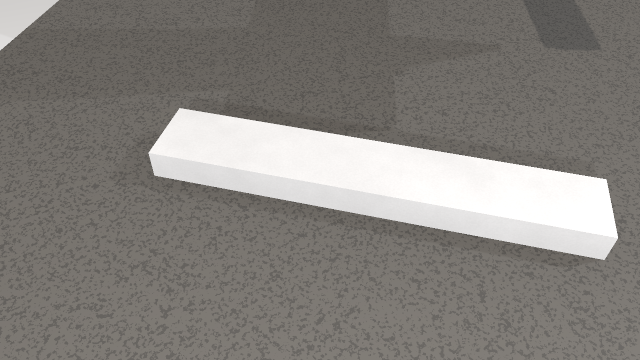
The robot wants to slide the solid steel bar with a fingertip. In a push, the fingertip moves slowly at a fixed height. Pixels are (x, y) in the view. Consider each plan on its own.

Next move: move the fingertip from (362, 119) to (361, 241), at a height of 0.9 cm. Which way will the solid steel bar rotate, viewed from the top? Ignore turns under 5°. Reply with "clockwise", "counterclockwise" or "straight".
counterclockwise

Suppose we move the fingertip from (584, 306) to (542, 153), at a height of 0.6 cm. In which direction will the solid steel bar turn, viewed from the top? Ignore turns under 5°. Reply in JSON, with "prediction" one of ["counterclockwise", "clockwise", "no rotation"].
{"prediction": "counterclockwise"}

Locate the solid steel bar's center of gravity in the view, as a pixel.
(373, 177)
